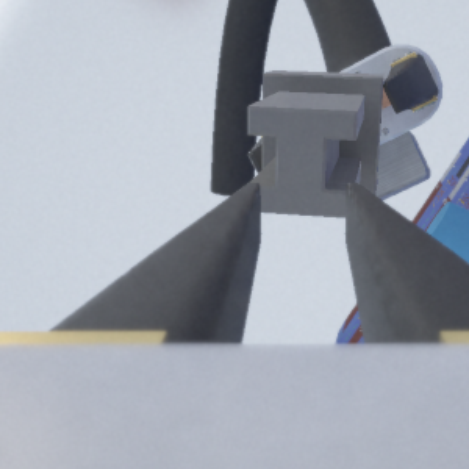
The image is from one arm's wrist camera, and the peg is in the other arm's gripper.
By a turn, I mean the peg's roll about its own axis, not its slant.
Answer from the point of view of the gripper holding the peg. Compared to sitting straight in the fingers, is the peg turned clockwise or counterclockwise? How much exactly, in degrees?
30° counterclockwise
